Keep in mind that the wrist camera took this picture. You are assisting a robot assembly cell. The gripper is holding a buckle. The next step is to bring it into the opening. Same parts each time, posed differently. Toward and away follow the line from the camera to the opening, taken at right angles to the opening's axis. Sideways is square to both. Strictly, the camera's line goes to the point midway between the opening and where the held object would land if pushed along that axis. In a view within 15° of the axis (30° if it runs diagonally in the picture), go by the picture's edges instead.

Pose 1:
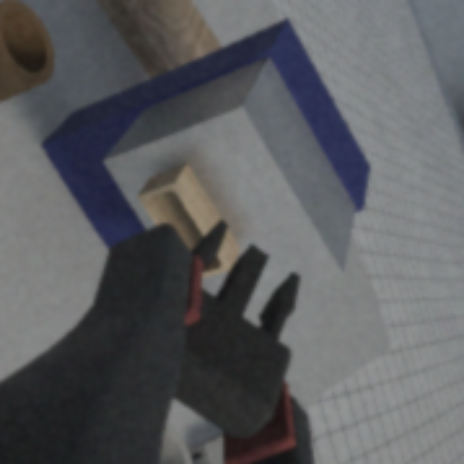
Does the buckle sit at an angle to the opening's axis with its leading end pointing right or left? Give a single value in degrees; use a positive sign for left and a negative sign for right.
-3
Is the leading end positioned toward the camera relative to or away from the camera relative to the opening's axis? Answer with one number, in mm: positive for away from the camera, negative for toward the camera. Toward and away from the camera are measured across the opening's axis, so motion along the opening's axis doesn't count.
-16.8
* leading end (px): (251, 259)
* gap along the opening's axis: 20.2 mm

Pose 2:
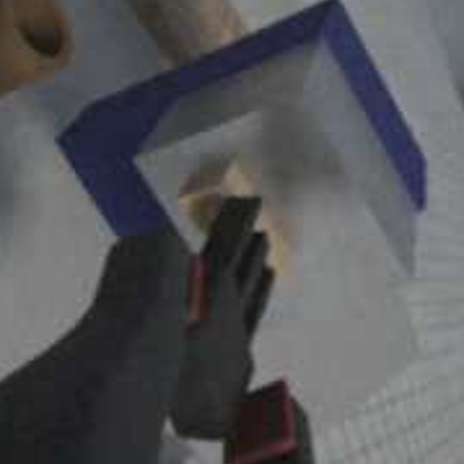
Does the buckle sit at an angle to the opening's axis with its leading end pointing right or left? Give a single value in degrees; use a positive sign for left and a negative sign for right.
-1
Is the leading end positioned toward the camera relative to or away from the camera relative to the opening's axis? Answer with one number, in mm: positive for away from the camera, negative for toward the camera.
-3.3
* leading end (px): (252, 237)
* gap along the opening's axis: 0.4 mm

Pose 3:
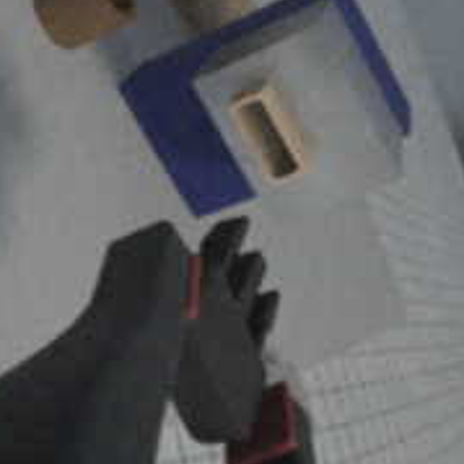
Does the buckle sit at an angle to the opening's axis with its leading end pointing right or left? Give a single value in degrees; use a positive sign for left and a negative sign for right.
-2
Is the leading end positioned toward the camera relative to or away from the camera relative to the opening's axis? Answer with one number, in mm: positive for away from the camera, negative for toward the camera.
-2.4
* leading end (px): (248, 260)
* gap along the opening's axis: 55.5 mm

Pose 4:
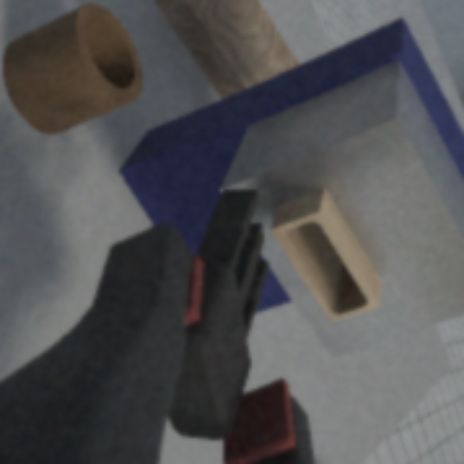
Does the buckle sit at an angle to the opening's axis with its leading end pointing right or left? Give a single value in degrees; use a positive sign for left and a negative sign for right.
0
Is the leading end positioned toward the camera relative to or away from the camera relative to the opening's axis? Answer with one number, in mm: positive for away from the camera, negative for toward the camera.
-5.5
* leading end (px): (246, 229)
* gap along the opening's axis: 1.1 mm

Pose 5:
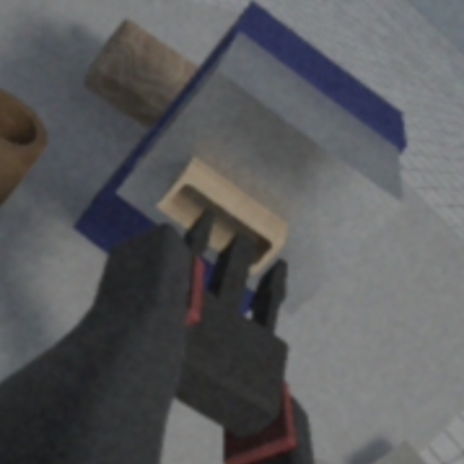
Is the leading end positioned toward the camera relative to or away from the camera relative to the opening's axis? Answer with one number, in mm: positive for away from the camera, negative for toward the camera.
-3.6
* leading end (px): (238, 246)
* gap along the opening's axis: 11.3 mm

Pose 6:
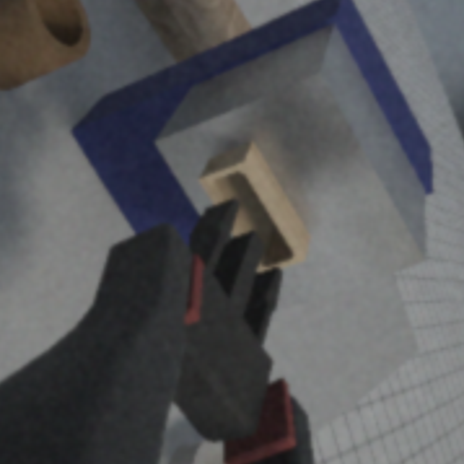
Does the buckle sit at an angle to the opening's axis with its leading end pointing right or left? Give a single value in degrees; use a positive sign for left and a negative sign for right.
0
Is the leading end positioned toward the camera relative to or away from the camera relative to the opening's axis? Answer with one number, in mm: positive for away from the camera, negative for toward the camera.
0.0
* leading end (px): (245, 241)
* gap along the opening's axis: 7.3 mm

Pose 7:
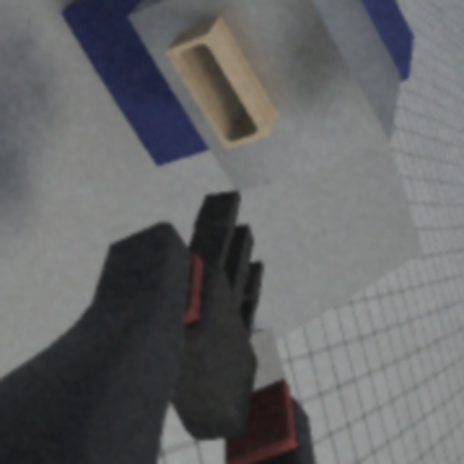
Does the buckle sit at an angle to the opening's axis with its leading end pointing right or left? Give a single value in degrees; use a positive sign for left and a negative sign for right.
5
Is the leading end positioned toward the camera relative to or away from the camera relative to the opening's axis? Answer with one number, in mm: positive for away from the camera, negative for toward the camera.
12.6
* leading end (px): (235, 232)
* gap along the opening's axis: 20.8 mm
